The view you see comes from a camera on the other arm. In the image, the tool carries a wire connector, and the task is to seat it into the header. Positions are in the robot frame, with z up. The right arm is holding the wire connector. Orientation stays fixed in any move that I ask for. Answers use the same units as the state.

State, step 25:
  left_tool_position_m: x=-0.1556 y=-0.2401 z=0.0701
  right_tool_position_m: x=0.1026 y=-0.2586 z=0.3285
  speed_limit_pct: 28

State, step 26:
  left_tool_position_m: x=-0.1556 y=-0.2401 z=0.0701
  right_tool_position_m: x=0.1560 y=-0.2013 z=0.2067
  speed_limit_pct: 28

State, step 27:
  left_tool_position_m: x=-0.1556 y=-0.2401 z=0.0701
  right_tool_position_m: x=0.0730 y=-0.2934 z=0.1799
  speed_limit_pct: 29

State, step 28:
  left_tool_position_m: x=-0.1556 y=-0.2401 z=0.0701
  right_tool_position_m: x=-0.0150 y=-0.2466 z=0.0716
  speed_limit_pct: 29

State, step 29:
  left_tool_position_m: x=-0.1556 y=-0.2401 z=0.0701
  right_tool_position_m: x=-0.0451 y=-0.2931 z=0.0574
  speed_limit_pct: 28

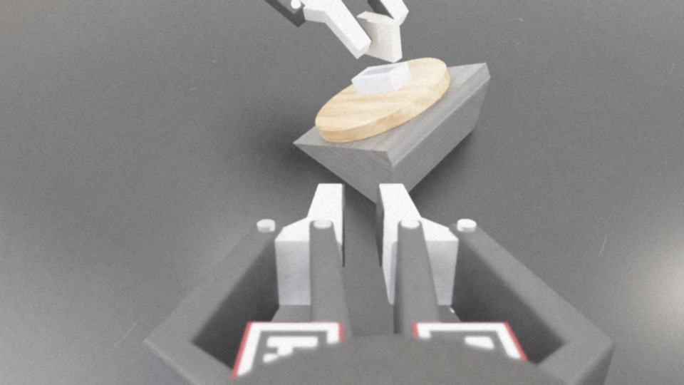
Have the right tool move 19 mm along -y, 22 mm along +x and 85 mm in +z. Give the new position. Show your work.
Now at x=-0.0451 y=-0.2931 z=0.0574
Move by x=0.0220 y=-0.0190 z=0.0850
x: -0.0451 + 0.0220 = -0.0231
y: -0.2931 - 0.0190 = -0.3121
z: 0.0574 + 0.0850 = 0.1424
=> x=-0.0231 y=-0.3121 z=0.1424
